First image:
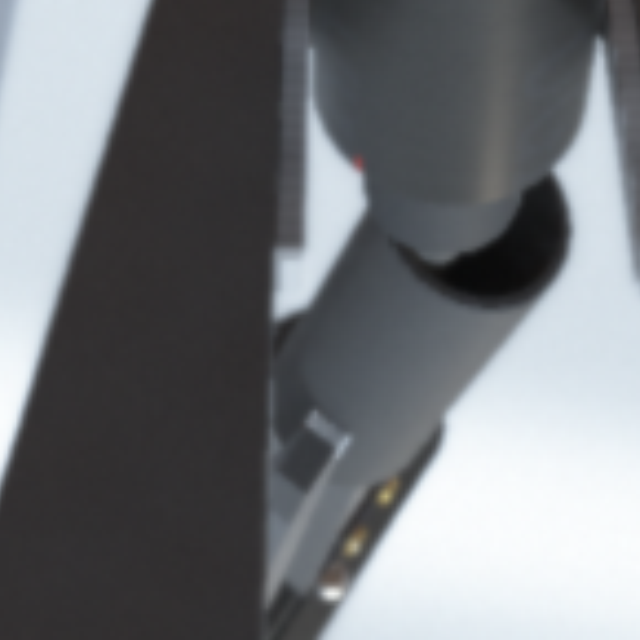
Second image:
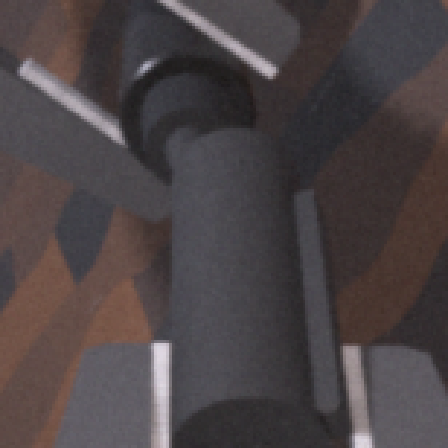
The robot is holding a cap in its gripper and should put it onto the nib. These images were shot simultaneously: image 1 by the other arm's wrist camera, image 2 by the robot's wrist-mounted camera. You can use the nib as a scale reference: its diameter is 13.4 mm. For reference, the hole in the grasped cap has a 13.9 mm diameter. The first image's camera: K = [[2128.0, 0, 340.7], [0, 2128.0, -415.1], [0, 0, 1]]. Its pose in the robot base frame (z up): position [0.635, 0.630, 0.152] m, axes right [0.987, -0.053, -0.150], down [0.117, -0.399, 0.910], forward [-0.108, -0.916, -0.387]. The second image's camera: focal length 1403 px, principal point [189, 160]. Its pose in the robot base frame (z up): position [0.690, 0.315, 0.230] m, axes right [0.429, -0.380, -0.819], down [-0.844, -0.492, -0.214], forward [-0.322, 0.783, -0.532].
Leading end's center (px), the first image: [478, 212]
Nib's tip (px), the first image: [436, 239]
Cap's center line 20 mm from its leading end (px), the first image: [416, 302]
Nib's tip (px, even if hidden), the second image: [191, 173]
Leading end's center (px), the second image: [235, 178]
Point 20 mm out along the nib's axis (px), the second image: [195, 238]
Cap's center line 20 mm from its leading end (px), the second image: [240, 281]
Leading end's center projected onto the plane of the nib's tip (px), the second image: [234, 168]
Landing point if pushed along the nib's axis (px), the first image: [480, 190]

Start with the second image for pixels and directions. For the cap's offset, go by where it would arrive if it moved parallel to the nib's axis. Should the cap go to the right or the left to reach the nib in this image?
The left

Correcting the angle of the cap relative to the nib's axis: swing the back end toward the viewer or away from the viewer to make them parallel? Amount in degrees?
14 deg toward

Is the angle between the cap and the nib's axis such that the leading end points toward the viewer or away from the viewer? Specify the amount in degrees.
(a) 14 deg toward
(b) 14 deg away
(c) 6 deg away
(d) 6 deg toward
a

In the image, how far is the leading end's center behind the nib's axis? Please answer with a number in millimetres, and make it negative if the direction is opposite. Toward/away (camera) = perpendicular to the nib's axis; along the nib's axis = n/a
0

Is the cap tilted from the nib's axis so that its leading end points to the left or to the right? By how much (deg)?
3 deg right

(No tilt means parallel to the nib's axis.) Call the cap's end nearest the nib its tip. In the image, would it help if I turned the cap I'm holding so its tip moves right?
No
